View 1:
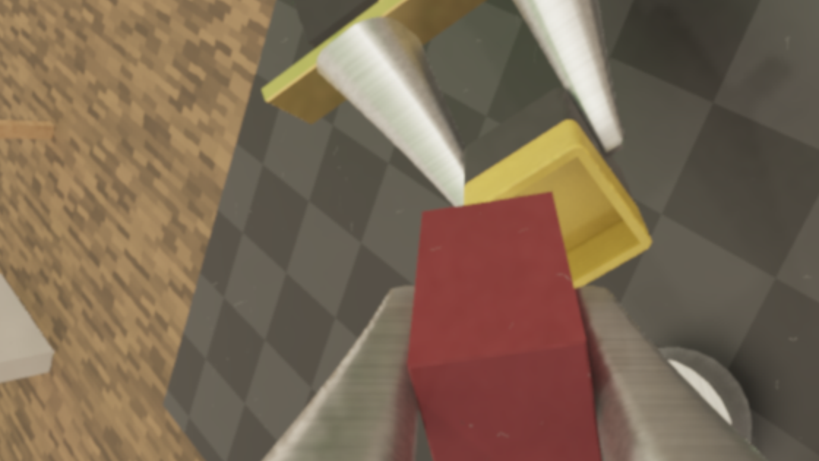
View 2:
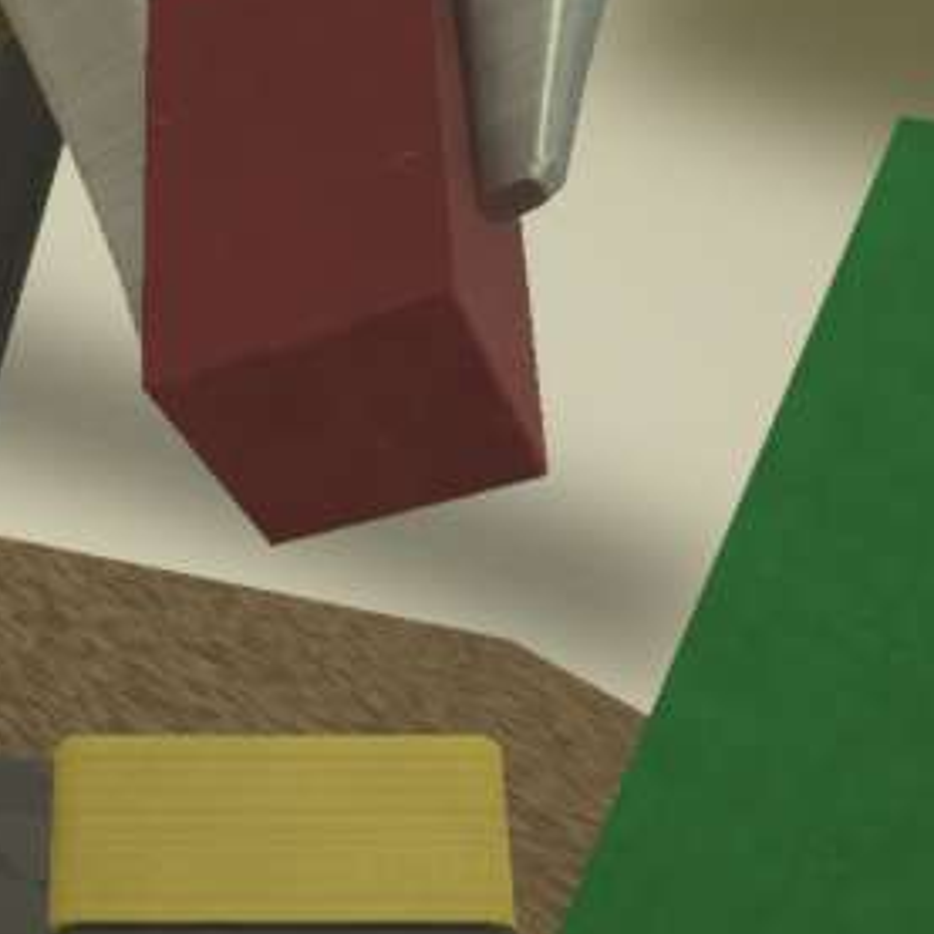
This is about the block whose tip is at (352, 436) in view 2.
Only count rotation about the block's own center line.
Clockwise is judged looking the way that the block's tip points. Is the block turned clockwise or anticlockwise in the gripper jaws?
Anticlockwise
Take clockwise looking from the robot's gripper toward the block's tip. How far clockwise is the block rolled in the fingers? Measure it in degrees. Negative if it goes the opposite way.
-10
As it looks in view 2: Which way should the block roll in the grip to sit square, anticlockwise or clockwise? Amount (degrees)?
10 deg anticlockwise
